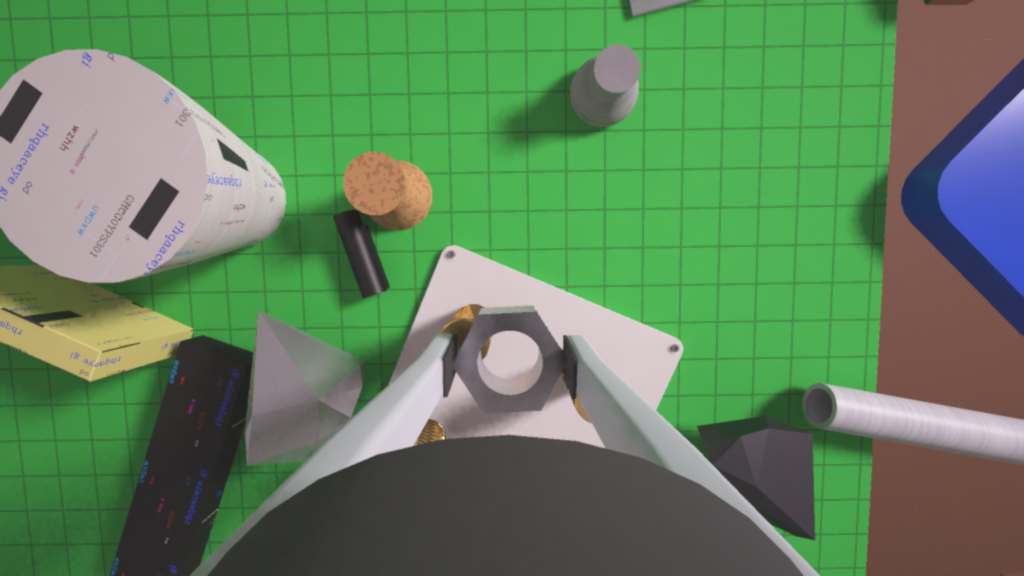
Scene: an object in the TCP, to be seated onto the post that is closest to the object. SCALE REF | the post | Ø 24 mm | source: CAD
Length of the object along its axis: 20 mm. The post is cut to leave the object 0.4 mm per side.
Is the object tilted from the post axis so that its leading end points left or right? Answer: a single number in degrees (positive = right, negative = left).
0

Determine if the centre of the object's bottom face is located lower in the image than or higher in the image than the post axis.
lower

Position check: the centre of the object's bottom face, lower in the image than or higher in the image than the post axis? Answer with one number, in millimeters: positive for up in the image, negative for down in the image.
-1.4

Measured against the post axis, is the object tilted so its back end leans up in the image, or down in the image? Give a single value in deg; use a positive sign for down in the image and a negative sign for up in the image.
0

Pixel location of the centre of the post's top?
(463, 344)

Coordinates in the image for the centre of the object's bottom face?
(509, 350)

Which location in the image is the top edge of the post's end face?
(462, 320)

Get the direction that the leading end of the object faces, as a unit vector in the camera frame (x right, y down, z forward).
[0.00, -0.07, 1.00]

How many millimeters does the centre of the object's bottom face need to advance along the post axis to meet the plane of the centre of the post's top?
Hard to tell when looking along the axis: probably 3 to 23 mm. A look from the side would settle it.

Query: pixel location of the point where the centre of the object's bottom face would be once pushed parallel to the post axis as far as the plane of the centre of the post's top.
(509, 347)
